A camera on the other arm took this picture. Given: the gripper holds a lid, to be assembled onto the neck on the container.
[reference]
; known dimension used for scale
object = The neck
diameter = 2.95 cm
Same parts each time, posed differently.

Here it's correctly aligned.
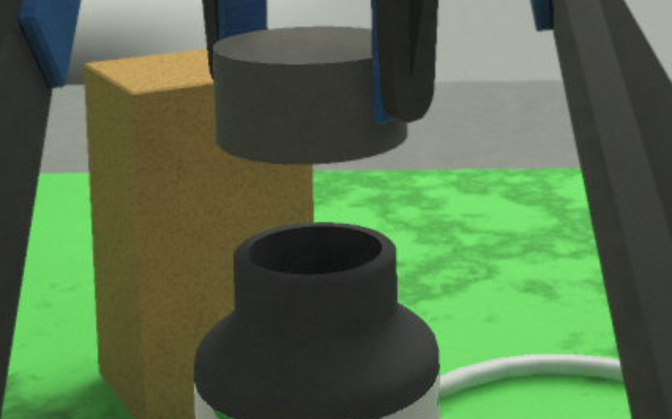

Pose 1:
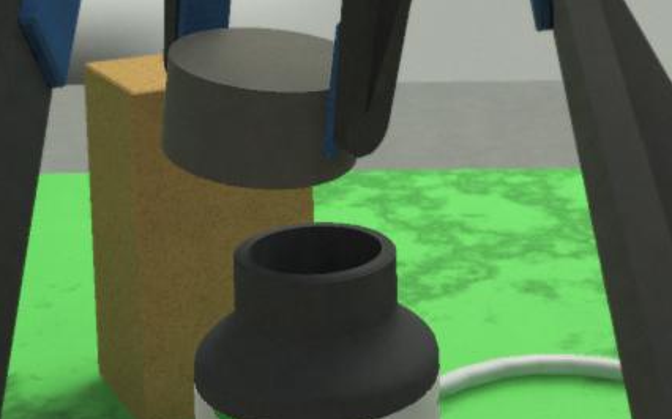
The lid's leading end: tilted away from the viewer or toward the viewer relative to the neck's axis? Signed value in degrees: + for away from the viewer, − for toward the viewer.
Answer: 6.6
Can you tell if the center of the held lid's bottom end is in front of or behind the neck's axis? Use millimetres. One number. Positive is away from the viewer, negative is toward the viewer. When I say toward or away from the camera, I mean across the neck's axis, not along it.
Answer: -2.9

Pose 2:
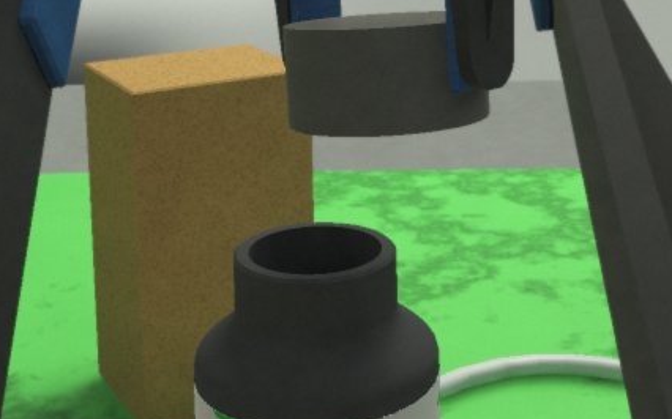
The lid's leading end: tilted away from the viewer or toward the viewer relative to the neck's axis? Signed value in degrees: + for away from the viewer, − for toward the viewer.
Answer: -6.1
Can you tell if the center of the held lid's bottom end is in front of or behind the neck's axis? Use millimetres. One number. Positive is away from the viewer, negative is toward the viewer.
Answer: -10.7

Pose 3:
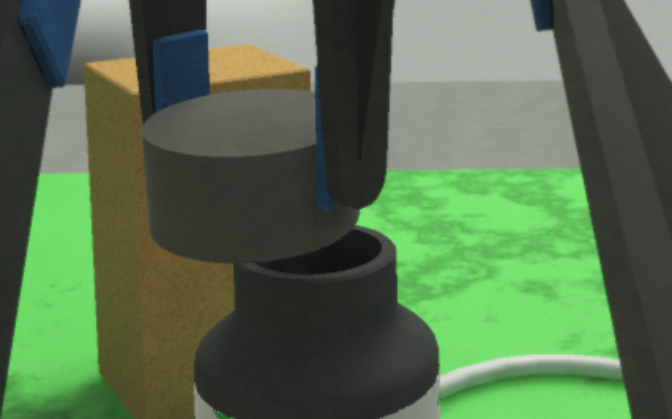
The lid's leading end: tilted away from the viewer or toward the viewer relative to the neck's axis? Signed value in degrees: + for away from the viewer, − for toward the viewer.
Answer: 3.4
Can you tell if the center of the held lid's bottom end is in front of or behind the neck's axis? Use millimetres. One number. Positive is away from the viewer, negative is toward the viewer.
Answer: -18.4

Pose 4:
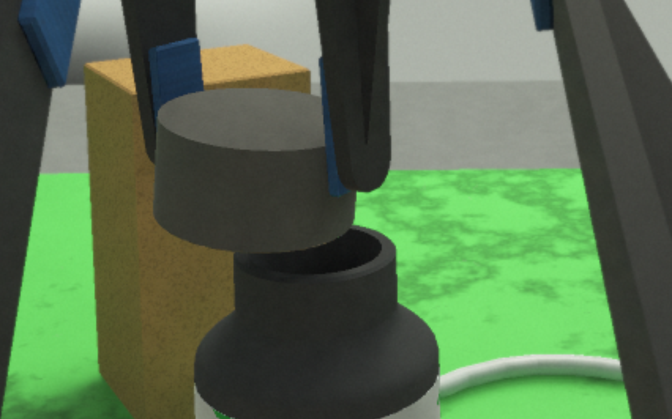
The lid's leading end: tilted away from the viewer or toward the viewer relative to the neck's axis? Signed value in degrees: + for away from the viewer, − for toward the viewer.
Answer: 3.2
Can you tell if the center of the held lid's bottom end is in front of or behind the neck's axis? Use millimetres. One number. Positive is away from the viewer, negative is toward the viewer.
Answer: -10.2
